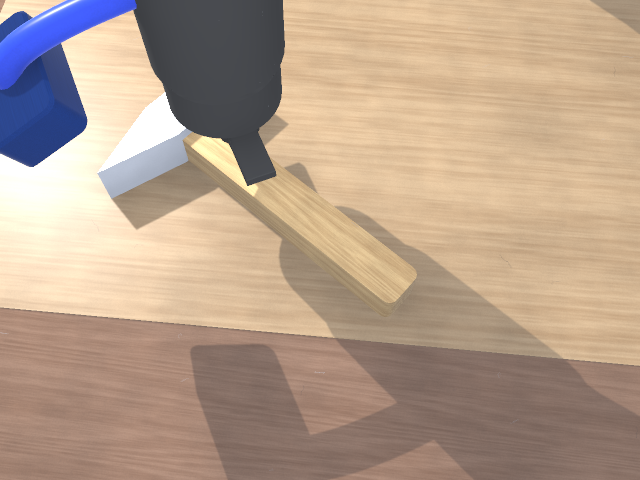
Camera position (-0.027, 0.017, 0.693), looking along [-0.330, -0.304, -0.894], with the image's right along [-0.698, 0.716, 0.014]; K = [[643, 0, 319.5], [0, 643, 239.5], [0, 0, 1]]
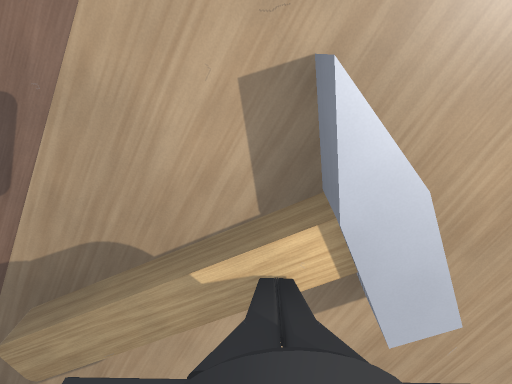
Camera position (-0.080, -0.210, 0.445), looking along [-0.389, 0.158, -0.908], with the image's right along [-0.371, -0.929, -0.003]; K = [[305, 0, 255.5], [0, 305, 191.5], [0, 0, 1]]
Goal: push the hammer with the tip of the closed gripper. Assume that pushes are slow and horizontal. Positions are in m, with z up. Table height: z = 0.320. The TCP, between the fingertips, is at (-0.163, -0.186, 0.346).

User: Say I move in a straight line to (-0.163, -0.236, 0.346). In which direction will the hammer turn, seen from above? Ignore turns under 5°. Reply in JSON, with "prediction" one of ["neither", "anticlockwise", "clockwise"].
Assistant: {"prediction": "neither"}

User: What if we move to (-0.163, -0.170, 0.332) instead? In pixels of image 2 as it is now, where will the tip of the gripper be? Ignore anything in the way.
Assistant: (243, 269)

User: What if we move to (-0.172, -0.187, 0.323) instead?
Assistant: (282, 261)

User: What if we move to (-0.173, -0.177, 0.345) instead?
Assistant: (264, 301)

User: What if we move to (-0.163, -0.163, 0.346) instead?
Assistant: (226, 296)
